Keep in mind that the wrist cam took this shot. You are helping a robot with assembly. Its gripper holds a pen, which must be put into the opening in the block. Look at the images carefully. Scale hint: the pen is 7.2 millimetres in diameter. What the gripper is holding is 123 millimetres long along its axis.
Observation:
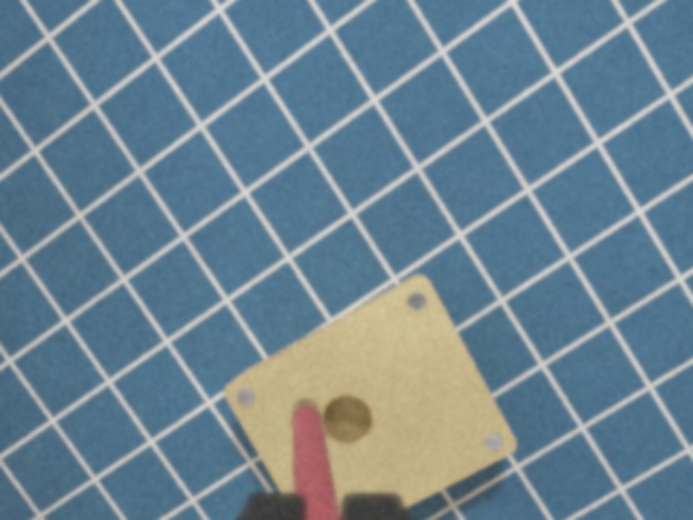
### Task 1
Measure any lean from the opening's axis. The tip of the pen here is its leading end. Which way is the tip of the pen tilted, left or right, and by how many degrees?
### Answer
Left, 7.2 degrees
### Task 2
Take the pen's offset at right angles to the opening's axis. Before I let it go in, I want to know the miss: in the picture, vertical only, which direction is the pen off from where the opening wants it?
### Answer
Up
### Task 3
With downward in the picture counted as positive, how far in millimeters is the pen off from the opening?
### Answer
-8.2 mm
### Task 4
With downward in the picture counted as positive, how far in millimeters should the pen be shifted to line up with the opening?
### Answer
+8.2 mm
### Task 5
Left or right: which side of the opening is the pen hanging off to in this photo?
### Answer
left
